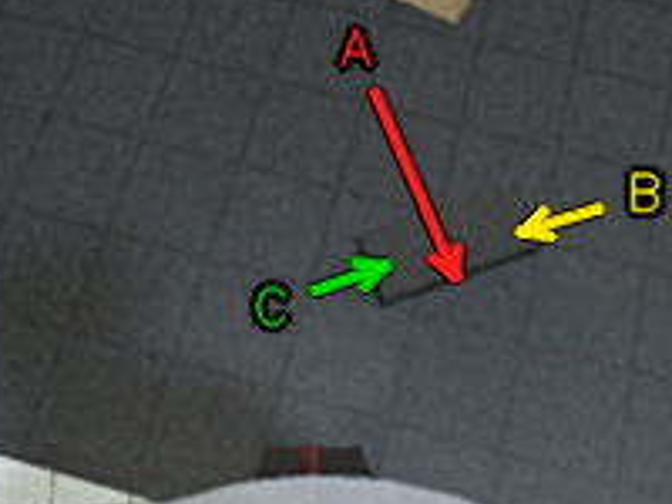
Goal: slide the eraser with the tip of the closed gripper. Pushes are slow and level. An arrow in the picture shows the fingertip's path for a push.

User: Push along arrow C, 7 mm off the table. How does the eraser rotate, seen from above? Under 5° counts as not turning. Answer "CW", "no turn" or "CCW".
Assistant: no turn

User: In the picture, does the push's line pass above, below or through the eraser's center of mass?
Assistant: Through it

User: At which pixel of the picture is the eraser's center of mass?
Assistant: (449, 244)
